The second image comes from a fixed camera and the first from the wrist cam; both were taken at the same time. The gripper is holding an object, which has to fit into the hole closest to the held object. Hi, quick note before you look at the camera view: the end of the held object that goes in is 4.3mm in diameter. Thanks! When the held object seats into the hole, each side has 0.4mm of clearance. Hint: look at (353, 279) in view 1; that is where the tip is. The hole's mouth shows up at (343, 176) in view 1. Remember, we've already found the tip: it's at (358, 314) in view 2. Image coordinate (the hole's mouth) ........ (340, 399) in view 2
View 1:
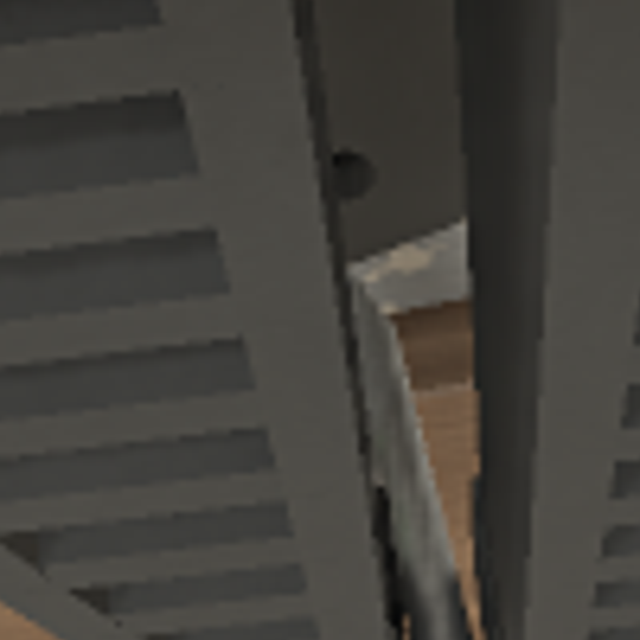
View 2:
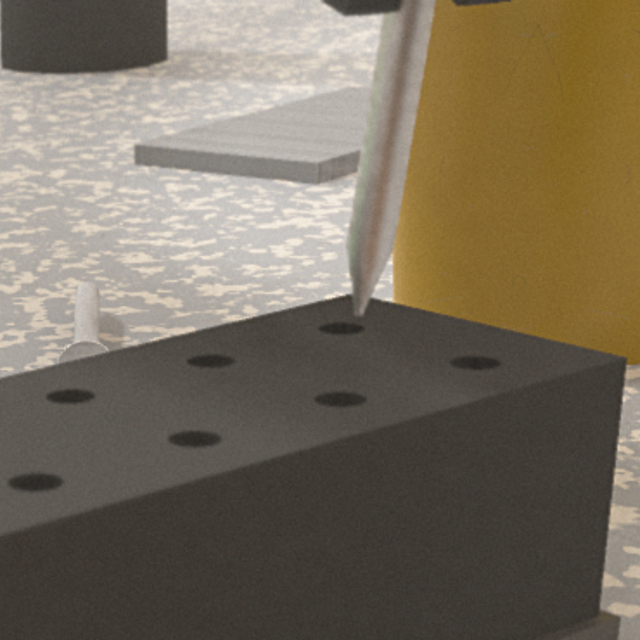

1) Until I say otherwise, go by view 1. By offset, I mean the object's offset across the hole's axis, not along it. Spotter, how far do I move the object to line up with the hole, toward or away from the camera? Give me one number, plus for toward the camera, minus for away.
+2.9 mm
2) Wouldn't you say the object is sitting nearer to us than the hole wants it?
No
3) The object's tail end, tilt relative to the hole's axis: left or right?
right
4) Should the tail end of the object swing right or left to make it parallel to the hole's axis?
left
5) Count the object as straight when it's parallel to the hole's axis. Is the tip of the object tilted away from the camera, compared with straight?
No
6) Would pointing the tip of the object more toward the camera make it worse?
Yes
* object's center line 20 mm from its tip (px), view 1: (399, 467)
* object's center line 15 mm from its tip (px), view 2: (384, 155)
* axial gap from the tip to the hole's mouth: 9.2 mm
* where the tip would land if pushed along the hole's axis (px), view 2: (353, 407)
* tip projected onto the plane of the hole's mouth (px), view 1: (345, 204)
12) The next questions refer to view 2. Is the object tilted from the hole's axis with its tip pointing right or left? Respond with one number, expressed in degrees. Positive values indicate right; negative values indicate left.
-6
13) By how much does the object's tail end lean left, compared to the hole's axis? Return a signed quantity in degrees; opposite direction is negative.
-6
